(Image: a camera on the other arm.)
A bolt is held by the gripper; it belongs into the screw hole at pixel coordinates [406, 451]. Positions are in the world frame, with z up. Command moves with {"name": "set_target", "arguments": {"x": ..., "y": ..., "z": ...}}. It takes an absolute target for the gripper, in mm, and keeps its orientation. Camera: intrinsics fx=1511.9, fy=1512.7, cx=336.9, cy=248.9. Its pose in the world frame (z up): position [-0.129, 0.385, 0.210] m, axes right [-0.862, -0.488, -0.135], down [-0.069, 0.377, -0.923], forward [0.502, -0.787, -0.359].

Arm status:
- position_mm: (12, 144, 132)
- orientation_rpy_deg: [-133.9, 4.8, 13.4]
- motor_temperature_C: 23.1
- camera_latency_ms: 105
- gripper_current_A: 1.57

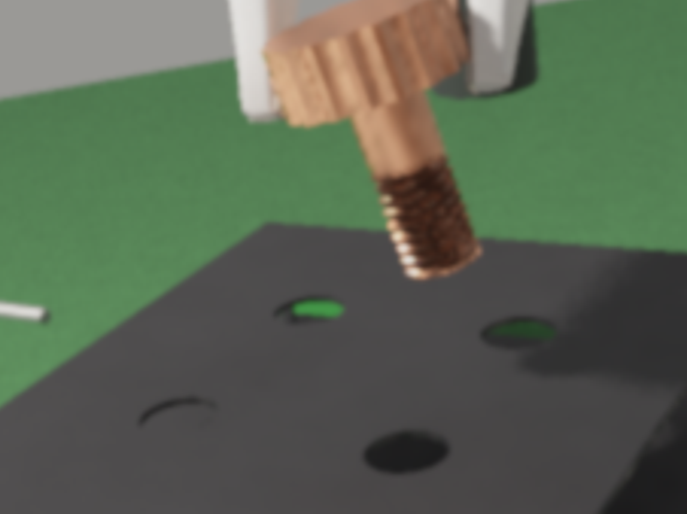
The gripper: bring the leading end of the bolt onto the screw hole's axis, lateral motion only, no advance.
{"name": "set_target", "arguments": {"x": 7, "y": 177, "z": 132}}
